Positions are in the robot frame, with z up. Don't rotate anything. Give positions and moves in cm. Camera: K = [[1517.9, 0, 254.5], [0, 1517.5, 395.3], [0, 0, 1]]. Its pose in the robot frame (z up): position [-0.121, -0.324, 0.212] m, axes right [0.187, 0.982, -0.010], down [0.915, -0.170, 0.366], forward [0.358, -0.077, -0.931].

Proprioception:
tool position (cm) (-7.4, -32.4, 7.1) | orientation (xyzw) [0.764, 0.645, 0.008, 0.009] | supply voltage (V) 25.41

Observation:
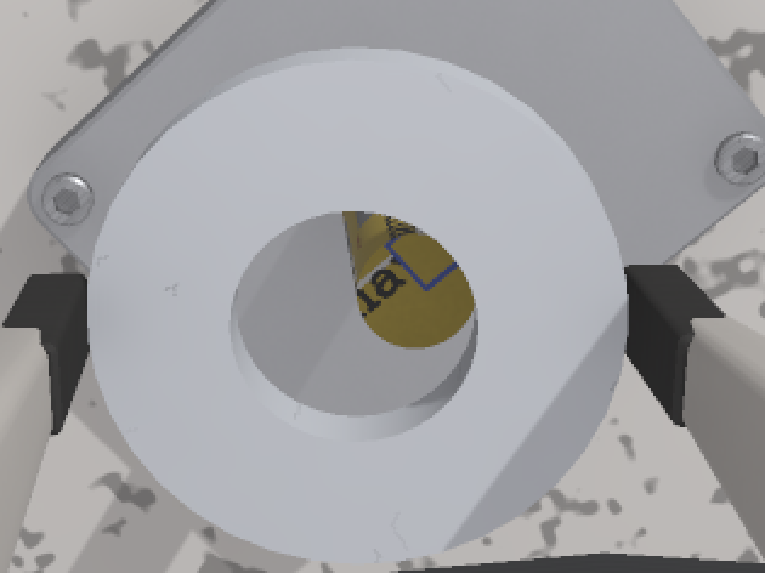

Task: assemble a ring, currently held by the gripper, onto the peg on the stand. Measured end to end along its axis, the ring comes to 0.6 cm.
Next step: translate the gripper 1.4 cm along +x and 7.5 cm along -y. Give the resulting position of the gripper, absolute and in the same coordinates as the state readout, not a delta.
(-6.0, -39.9, 7.1)
